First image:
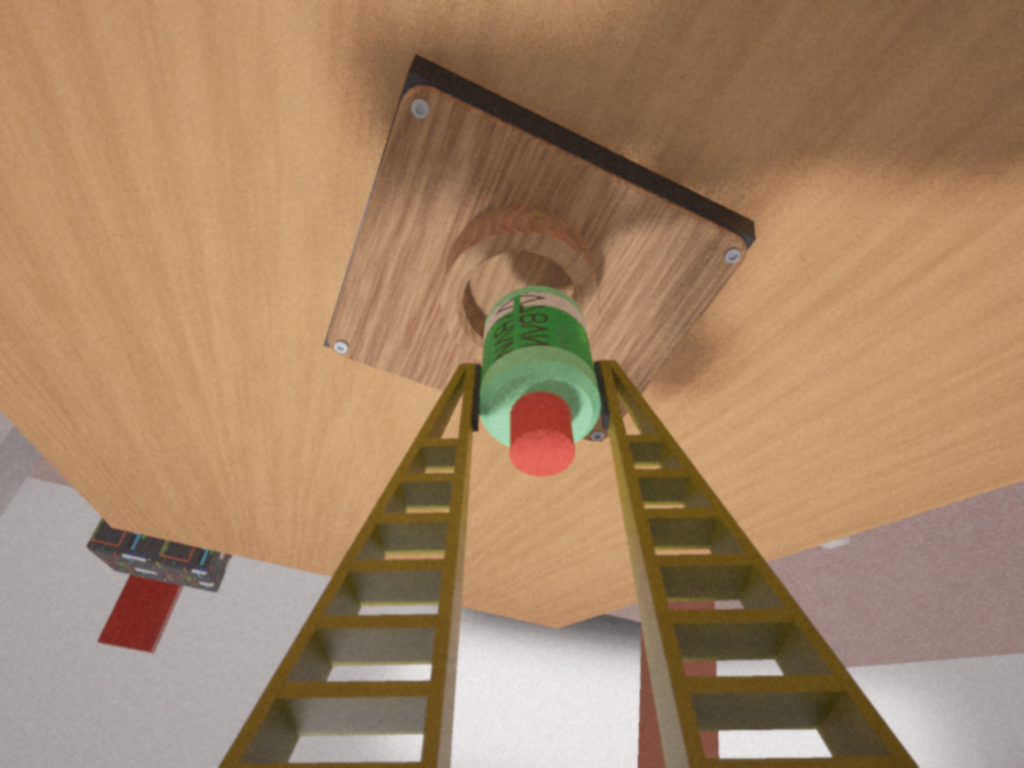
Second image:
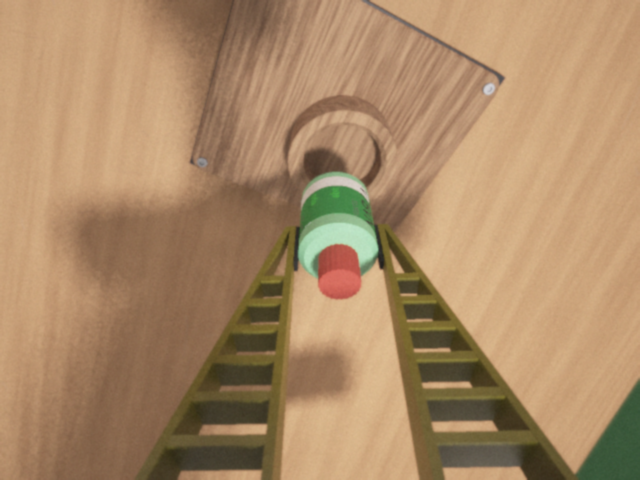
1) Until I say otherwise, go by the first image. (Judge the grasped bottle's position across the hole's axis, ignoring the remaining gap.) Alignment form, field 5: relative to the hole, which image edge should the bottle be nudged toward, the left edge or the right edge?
Left edge
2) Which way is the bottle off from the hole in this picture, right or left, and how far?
Right, 3.9 mm
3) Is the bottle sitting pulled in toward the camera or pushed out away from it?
Pulled in toward the camera, 5.0 mm.
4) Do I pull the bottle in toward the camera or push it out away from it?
Push it out away from the camera, 5.0 mm.
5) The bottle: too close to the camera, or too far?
Too close
